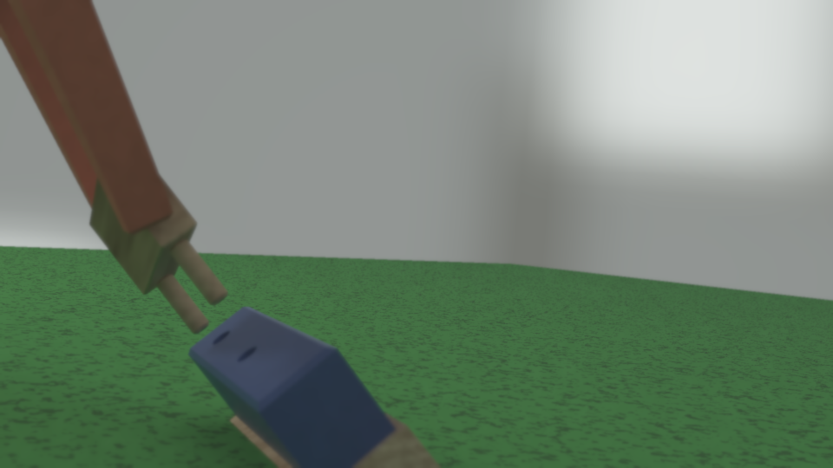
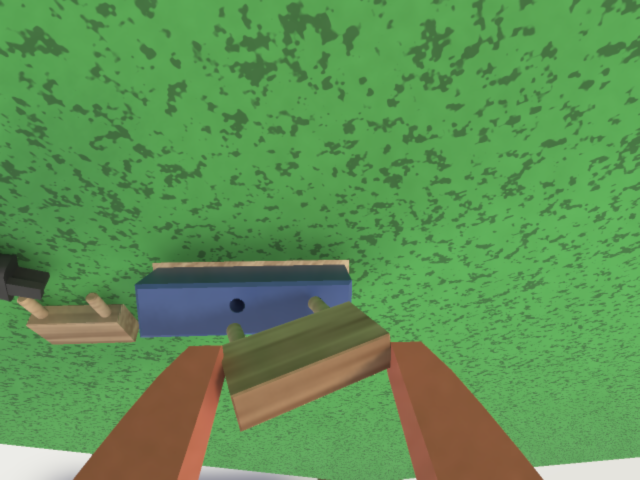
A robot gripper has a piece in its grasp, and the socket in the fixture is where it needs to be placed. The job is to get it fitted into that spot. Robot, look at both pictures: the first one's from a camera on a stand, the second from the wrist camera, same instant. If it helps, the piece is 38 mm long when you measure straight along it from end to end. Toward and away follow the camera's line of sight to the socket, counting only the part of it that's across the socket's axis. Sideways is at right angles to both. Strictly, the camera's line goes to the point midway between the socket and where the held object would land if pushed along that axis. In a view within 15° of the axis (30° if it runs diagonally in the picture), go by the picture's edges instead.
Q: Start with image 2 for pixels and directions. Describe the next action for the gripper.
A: Swing the piece's tail end 18° left, pivoting on its leading end. Roll it 11° clockwise, as seen from its tail end. Then push it straight in.

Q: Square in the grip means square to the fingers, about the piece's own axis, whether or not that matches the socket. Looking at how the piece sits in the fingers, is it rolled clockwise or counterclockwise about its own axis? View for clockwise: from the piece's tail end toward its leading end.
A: Counterclockwise
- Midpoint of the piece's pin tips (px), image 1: (211, 315)
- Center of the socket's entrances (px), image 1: (233, 345)
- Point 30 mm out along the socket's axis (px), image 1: (154, 242)
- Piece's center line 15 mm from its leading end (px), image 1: (171, 264)
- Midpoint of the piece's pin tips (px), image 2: (275, 315)
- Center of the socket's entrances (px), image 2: (276, 304)
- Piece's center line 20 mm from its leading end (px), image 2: (294, 343)
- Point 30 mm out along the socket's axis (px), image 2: (270, 346)
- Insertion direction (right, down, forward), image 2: [-0.06, -0.20, 0.98]
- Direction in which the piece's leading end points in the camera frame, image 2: [-0.38, -0.20, 0.90]
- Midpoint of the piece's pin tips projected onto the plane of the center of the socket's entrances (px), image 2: (276, 305)
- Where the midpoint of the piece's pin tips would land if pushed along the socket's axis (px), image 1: (233, 345)
